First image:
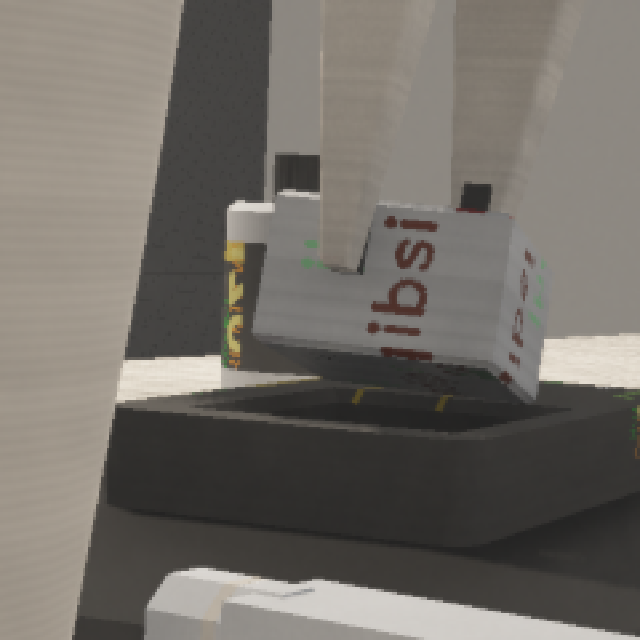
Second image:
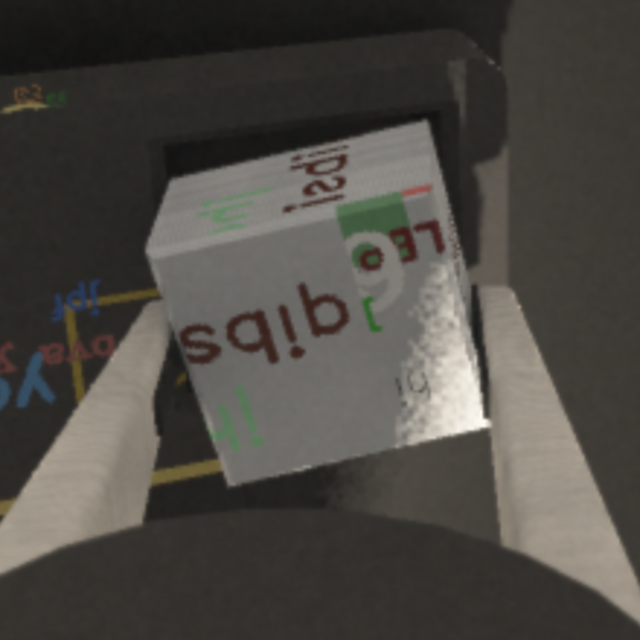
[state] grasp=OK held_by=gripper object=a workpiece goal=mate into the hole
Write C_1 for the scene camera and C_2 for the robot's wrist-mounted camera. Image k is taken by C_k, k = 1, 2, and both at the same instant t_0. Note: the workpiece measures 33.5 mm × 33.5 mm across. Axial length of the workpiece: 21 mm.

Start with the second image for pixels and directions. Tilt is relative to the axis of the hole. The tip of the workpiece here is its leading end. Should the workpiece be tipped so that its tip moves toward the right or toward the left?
Its tip should move toward the left.
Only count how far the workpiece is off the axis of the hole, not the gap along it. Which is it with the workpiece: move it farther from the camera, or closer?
Move it farther from the camera, 1.6 mm.
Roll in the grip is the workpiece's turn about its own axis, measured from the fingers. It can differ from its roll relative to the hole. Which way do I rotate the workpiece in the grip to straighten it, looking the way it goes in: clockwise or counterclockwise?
clockwise
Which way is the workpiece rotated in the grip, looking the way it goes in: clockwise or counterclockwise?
counterclockwise
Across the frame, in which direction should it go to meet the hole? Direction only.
left
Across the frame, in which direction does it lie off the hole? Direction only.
right
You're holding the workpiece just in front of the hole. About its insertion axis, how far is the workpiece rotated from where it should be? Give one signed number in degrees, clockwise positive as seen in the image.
-12°
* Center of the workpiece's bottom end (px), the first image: [399, 374]
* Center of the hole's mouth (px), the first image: [389, 408]
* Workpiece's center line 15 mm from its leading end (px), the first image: [416, 272]
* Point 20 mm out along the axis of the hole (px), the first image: [395, 268]
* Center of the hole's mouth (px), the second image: [316, 258]
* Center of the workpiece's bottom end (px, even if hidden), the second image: [333, 259]
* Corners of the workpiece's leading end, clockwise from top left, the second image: [181, 181], [421, 125], [475, 333], [250, 385]
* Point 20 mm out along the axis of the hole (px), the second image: [348, 330]
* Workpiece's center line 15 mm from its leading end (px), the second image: [328, 317]
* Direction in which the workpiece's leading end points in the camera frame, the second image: [-0.08, -0.35, 0.93]
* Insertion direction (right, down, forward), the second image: [-0.32, -0.33, 0.89]
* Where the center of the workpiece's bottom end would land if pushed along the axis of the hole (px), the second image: [325, 243]
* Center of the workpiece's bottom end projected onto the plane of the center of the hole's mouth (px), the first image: [398, 410]
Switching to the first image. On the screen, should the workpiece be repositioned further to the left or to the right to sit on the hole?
It should be repositioned further to the left.
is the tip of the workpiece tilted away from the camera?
no
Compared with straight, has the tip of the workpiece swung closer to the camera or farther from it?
closer
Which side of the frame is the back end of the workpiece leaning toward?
Right
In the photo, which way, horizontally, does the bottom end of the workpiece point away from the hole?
Left
